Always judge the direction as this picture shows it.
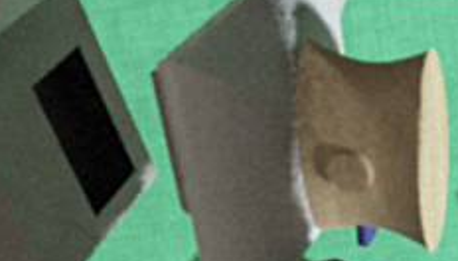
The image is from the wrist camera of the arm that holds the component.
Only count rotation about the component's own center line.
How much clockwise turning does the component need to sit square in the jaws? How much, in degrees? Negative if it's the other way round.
+22
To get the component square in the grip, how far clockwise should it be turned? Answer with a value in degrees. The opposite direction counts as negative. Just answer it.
+22
